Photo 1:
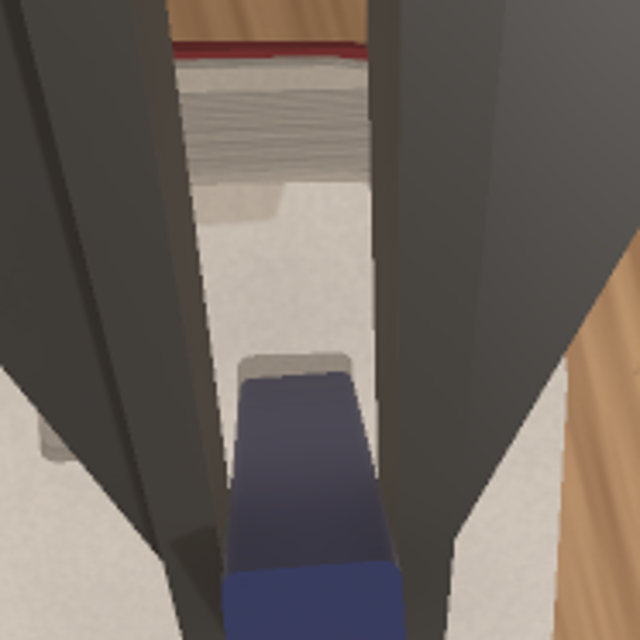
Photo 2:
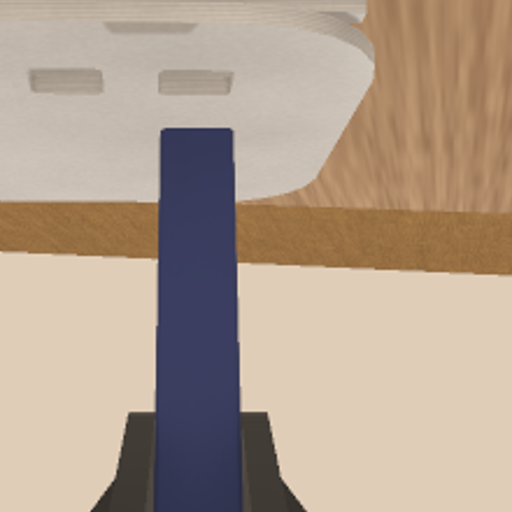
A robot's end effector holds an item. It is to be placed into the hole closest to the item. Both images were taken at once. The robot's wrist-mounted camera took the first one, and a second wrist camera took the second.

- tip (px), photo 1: (299, 431)
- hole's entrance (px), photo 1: (295, 404)
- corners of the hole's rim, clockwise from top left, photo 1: (236, 355), (353, 352), (353, 452), (240, 456)
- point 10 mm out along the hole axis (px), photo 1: (301, 473)
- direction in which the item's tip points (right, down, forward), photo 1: [-0.04, -0.18, 0.98]
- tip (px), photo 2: (196, 149)
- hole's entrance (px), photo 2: (195, 83)
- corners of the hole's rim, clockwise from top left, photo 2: (158, 69), (235, 70), (229, 95), (157, 94)
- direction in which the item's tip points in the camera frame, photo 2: [0.00, -0.83, 0.55]
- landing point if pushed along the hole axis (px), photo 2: (196, 74)
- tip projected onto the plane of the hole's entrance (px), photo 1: (295, 371)
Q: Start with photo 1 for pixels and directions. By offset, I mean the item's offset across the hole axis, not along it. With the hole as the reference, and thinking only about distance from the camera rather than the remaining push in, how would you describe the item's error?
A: Closer to the camera than the target
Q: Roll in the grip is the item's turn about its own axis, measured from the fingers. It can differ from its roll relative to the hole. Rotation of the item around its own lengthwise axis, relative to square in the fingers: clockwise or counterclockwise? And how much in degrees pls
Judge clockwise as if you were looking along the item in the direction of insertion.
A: 0.0°
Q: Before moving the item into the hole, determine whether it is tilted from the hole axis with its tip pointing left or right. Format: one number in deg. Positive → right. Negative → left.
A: 0.0
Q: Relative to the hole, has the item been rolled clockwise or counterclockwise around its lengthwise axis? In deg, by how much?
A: 3.0° counterclockwise
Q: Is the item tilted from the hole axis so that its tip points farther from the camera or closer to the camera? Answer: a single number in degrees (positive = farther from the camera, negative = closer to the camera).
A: +19.2
